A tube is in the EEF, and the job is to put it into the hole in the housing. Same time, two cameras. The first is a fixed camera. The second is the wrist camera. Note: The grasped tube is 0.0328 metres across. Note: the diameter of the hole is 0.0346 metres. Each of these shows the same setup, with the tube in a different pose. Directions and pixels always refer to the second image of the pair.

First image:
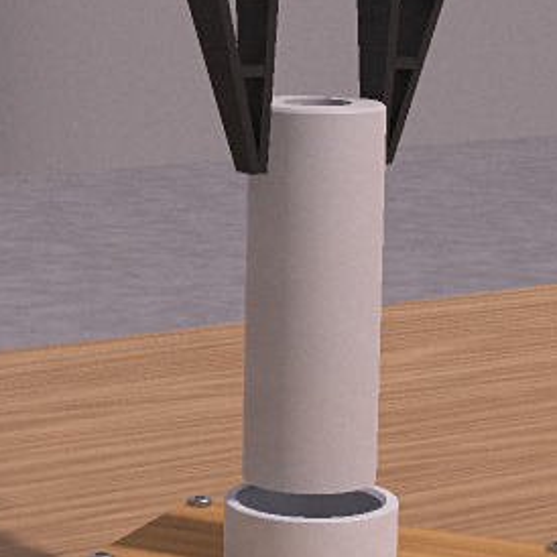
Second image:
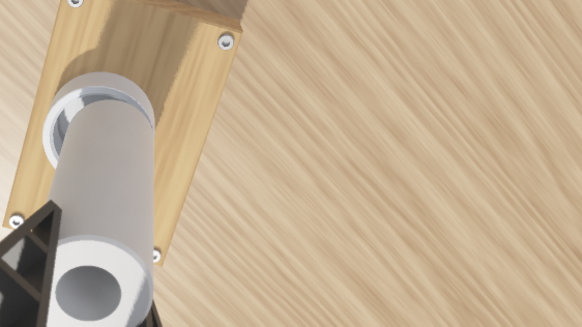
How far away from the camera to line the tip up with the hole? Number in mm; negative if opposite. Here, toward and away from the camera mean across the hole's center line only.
+1.7
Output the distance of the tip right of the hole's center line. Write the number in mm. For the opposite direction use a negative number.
+4.4
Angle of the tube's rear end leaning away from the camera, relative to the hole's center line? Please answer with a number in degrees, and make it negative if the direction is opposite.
0

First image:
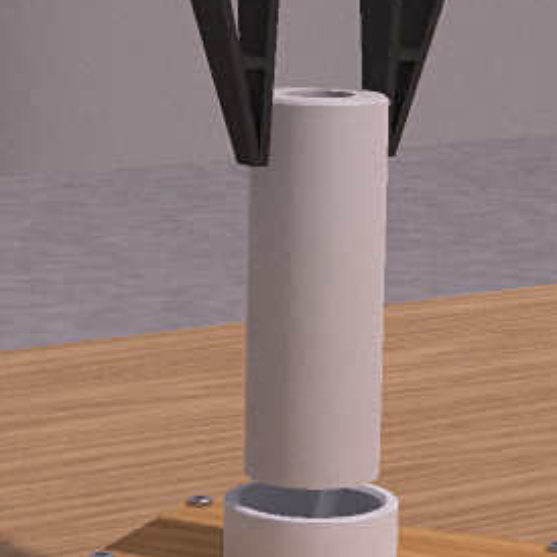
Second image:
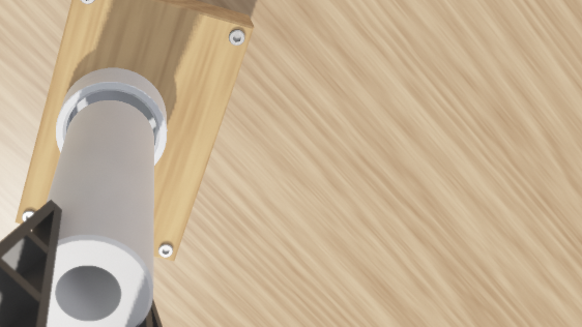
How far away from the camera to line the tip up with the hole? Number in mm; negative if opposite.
0.0
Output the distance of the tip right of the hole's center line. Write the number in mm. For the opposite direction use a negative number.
0.0
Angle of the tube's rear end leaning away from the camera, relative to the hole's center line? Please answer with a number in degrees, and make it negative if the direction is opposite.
0

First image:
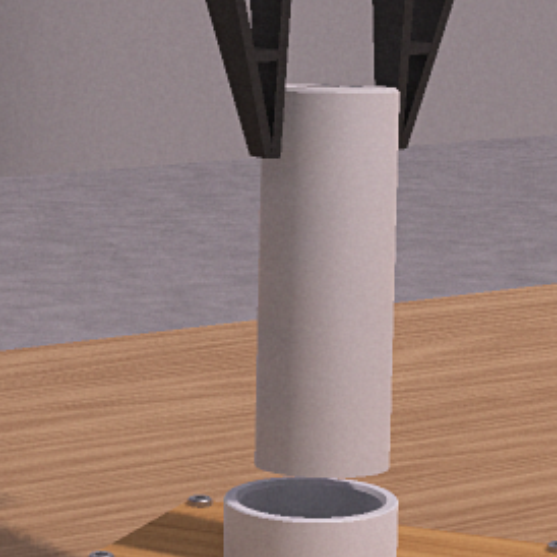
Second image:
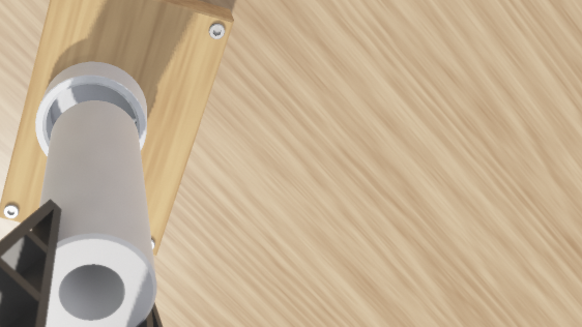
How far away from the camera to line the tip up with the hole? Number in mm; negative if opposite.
-1.8
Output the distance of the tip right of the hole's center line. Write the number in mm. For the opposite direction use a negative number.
+2.4
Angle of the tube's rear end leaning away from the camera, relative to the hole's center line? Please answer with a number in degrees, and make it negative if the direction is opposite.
-1

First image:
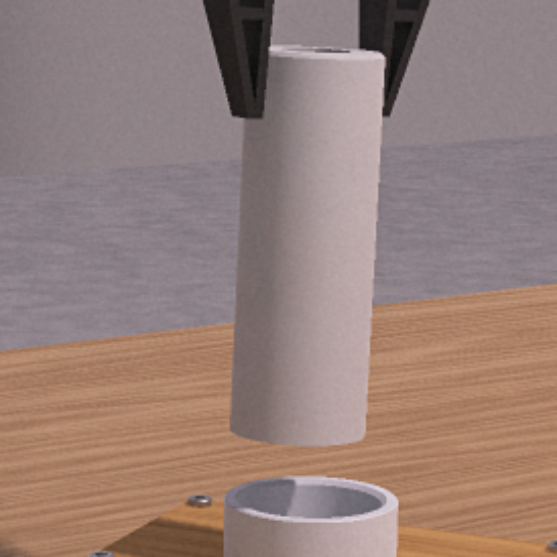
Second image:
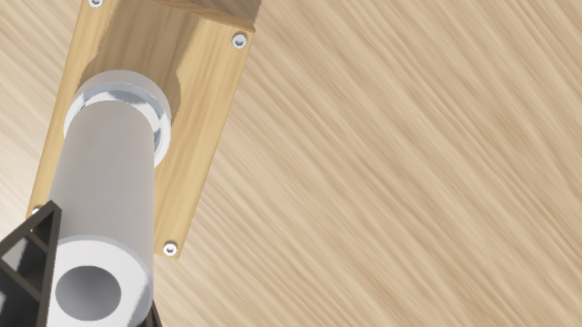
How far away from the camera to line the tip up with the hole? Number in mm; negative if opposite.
+3.2
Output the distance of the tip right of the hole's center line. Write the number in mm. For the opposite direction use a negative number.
-1.8
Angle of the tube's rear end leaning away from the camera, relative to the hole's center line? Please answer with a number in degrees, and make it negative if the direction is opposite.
+1

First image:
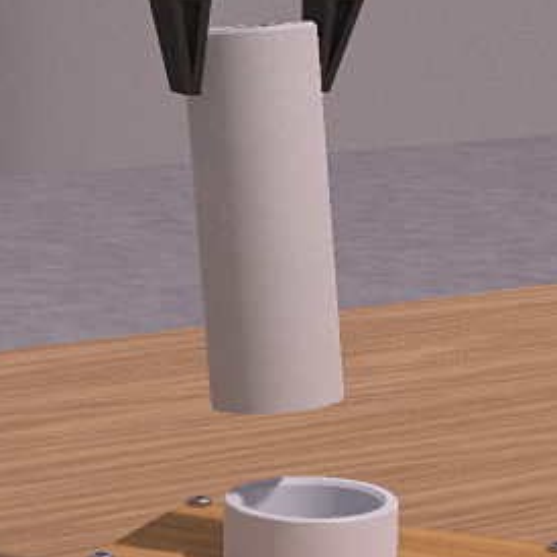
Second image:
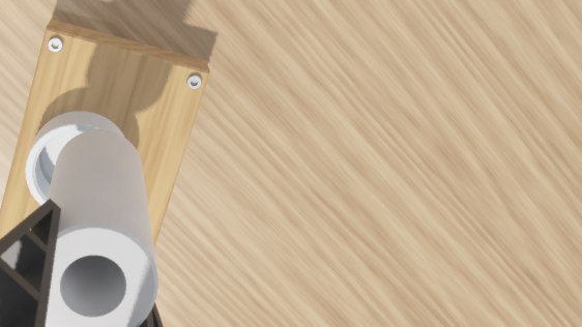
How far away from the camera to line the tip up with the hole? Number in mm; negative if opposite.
+11.3
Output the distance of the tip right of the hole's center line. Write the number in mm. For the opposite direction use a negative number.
+8.0
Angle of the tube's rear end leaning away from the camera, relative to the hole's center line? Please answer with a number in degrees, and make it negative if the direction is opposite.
-6
